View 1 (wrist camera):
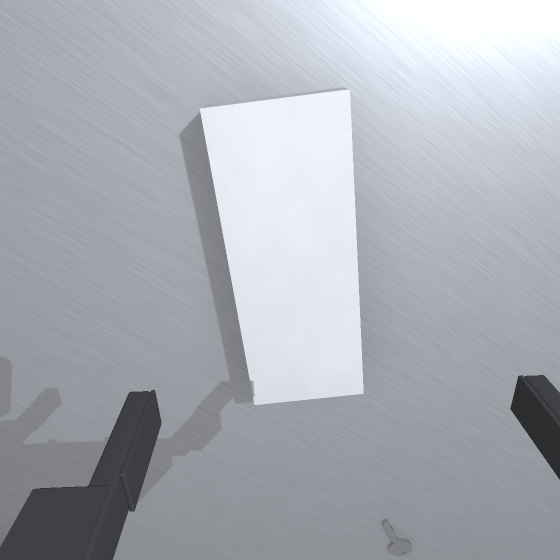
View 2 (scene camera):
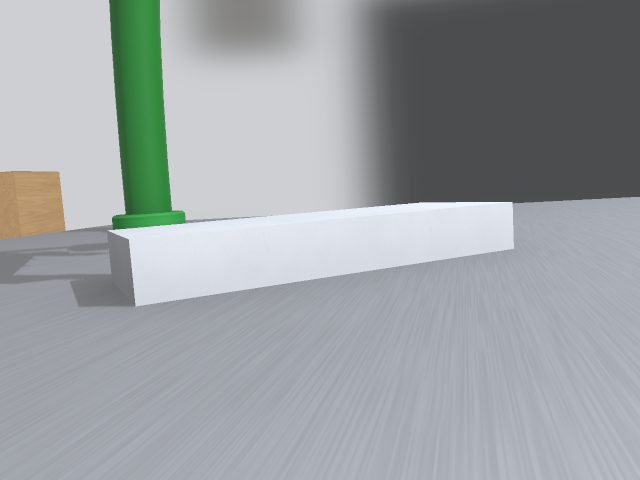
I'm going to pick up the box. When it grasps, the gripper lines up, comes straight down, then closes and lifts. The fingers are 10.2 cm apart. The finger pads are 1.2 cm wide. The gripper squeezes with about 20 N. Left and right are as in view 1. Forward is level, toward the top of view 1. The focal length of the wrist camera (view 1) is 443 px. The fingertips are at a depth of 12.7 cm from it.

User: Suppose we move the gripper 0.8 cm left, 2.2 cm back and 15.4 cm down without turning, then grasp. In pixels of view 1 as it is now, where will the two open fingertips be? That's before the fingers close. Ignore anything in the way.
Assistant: [206, 262] and [370, 256]

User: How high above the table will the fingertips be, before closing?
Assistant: 1.0 cm

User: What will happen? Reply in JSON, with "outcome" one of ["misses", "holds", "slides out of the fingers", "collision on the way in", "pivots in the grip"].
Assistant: {"outcome": "holds"}
